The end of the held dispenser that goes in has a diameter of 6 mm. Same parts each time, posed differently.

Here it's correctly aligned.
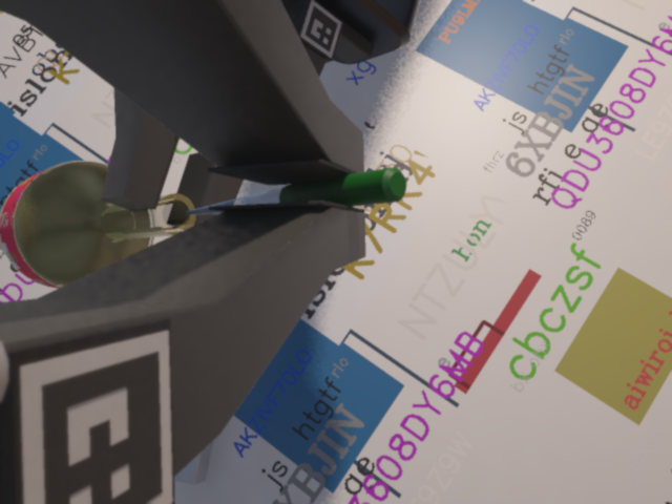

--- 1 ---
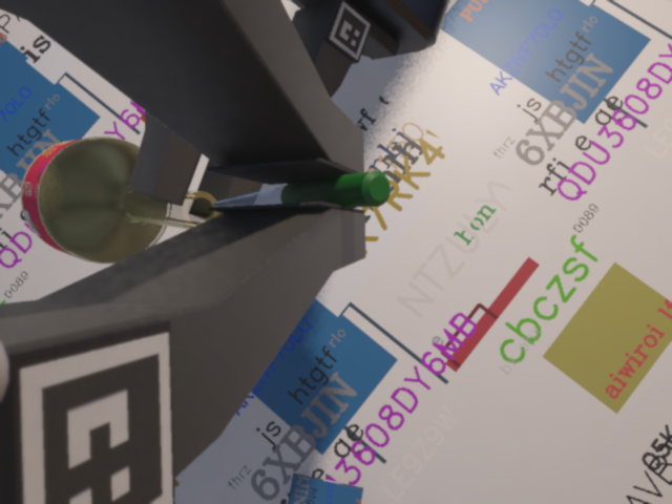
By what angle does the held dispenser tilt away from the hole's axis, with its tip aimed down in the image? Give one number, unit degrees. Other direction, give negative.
+3
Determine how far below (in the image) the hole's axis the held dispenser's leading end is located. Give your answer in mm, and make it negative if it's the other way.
-2.7
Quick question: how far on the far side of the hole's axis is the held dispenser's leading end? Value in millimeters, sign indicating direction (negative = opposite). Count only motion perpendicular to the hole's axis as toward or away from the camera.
-1.1

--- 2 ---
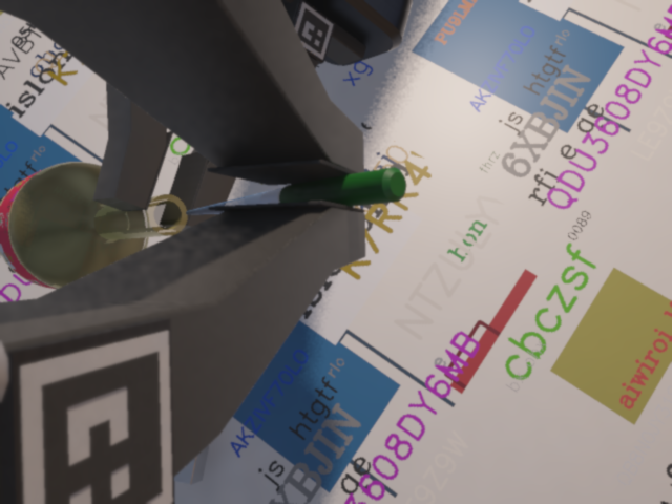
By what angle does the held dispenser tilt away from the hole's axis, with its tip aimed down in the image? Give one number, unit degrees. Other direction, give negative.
0
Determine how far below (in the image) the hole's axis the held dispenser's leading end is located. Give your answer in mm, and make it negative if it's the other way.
+0.2
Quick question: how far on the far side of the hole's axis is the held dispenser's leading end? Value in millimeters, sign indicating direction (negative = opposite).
+1.4
